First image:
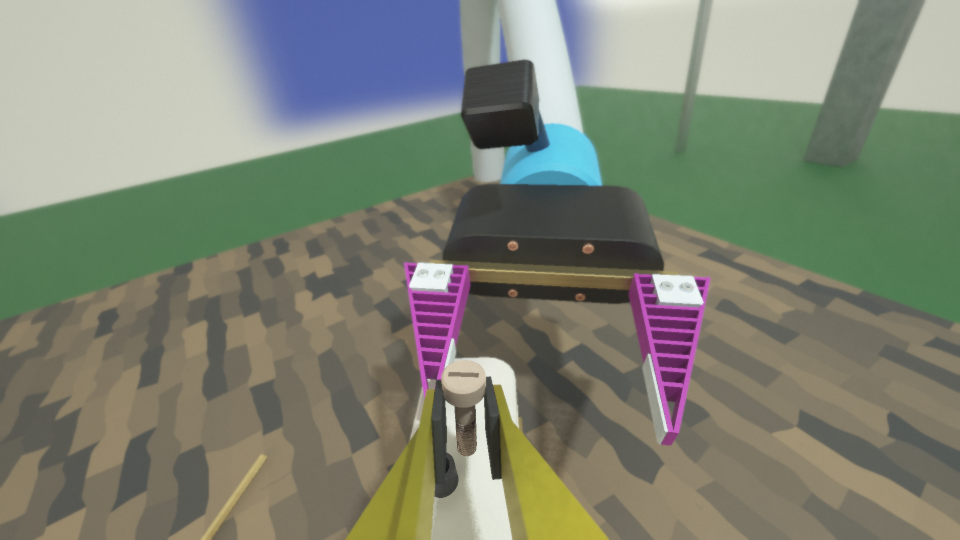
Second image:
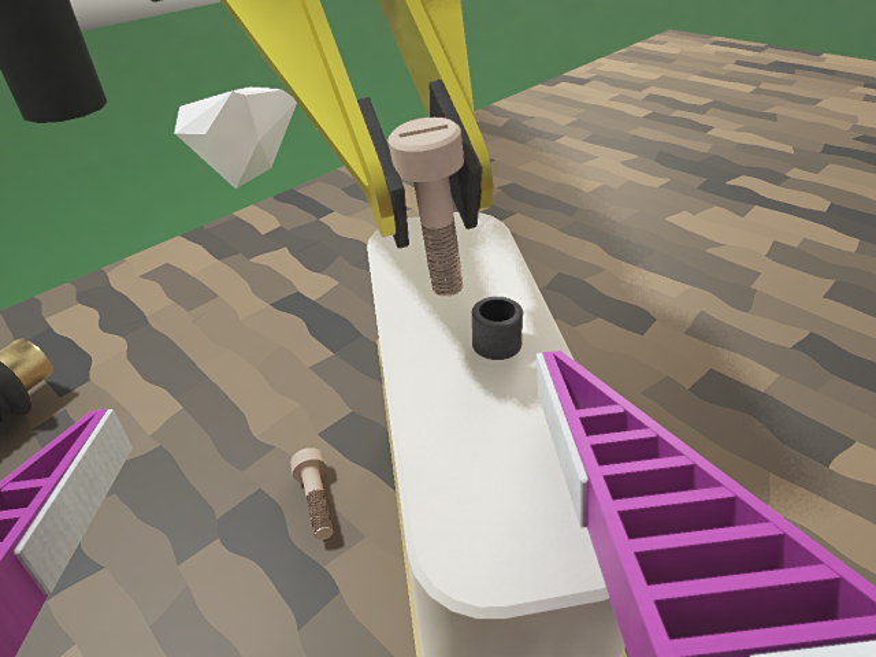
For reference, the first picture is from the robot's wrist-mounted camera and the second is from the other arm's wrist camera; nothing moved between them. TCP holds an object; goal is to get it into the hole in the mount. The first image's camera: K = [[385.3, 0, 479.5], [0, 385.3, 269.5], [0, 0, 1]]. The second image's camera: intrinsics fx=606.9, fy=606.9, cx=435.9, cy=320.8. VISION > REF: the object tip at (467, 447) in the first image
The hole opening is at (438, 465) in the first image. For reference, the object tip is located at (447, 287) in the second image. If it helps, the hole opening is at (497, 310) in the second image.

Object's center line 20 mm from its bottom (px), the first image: (464, 402)
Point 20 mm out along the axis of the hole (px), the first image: (426, 425)
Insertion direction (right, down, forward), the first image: [0.10, 0.84, 0.53]
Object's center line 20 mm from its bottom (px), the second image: (433, 193)
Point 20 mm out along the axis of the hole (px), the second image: (499, 221)
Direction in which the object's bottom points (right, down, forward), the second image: [0.13, 0.75, 0.65]
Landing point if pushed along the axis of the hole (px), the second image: (449, 320)
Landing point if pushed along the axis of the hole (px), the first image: (470, 462)
